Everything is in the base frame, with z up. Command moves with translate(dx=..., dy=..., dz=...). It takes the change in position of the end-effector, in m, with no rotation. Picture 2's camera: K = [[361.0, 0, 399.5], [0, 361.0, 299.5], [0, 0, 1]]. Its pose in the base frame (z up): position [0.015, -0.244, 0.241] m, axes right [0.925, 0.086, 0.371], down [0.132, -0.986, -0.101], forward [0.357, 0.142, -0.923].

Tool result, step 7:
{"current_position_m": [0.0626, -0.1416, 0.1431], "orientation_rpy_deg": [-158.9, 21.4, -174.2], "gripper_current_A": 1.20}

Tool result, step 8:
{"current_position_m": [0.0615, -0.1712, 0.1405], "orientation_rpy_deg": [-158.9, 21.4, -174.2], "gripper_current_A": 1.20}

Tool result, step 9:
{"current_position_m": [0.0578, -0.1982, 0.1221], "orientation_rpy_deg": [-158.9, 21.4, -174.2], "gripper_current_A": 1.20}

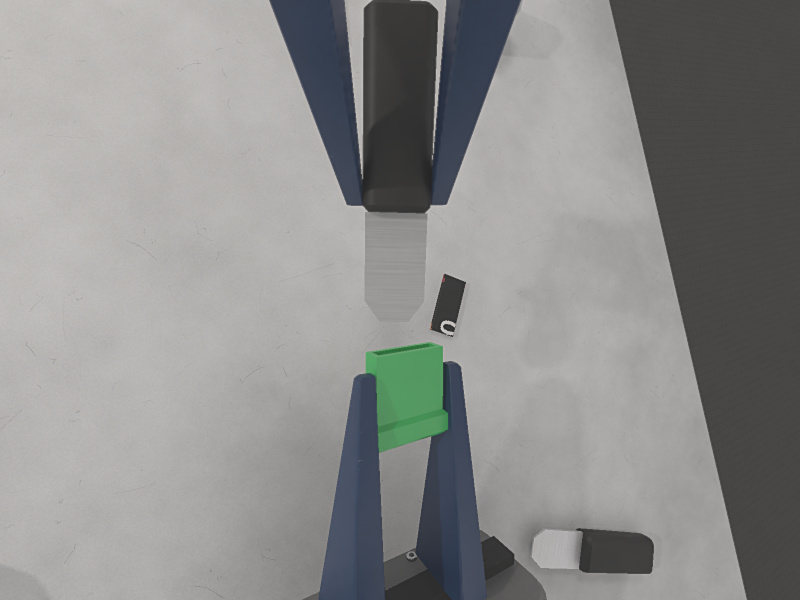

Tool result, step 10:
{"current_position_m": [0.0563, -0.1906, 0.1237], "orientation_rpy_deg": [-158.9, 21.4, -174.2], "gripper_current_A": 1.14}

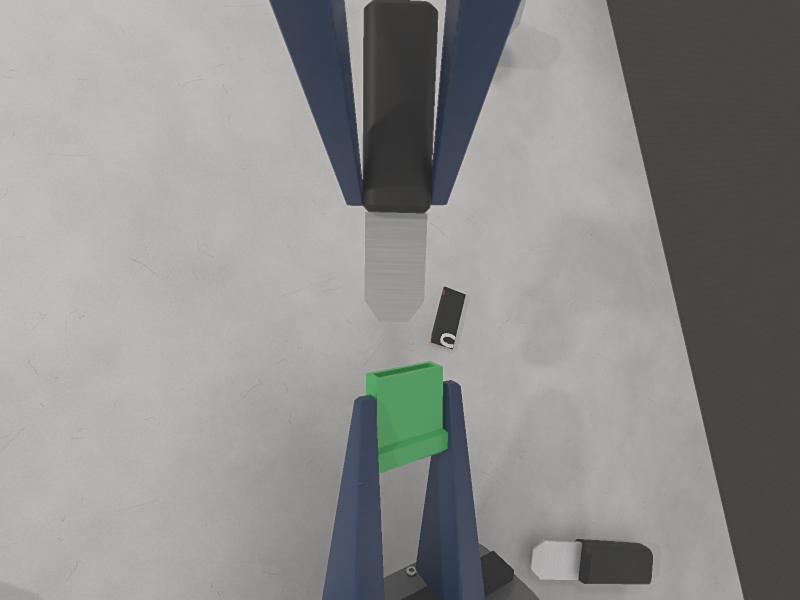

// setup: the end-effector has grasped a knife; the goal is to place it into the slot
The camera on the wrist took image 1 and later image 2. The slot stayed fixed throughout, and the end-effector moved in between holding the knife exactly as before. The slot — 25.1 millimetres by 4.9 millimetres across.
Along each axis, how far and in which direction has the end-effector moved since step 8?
[-0.0052, -0.0194, -0.0168]
